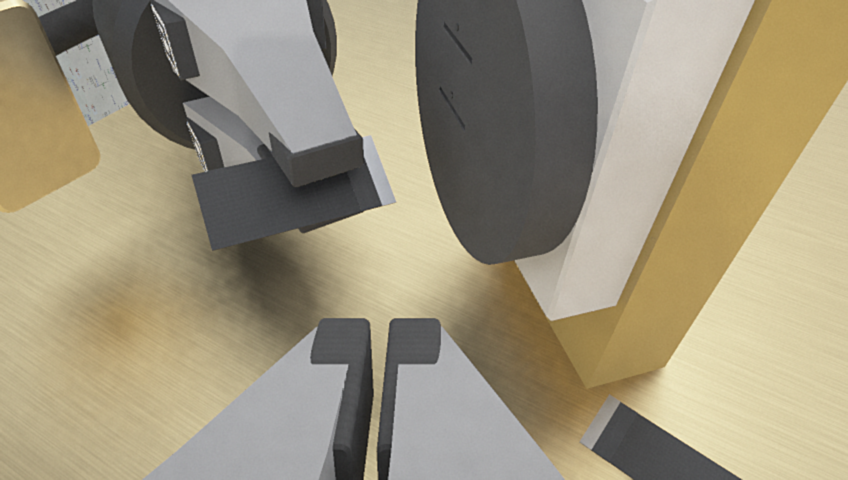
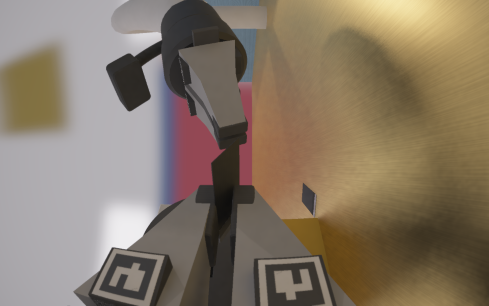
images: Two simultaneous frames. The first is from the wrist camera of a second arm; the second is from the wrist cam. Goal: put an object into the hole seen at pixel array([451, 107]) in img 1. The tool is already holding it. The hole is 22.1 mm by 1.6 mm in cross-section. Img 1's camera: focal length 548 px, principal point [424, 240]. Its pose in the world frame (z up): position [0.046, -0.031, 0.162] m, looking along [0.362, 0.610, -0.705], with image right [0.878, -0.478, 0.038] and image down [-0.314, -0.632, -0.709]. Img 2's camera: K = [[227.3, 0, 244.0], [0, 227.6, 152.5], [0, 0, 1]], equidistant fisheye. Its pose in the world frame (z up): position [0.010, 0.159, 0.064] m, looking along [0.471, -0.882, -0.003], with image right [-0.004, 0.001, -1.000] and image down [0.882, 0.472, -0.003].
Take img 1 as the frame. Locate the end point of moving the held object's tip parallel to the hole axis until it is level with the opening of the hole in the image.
[458, 156]
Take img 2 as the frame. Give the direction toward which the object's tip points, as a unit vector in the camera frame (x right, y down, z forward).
[-0.01, 0.84, 0.54]
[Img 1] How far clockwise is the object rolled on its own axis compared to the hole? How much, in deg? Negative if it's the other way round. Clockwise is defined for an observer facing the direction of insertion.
26
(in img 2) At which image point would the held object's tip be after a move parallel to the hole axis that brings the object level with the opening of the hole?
[231, 247]
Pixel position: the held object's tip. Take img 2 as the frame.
[230, 228]
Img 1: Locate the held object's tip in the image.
[383, 168]
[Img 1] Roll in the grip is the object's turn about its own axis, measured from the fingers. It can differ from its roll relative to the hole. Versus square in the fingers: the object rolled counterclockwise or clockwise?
Clockwise
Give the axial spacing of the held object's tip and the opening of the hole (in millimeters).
21.7 mm
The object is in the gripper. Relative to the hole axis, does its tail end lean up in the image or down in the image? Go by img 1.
Down
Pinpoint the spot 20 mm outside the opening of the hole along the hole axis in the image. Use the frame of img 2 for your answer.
[208, 244]
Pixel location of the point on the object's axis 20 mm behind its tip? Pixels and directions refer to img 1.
[312, 185]
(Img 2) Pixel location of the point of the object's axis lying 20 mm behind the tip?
[228, 201]
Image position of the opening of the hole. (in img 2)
[212, 259]
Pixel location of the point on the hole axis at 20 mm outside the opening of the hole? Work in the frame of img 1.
[381, 116]
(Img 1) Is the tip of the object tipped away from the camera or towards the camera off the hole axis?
Away
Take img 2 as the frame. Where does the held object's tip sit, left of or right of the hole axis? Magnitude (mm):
Right, 12.5 mm
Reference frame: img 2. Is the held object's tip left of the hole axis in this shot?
No
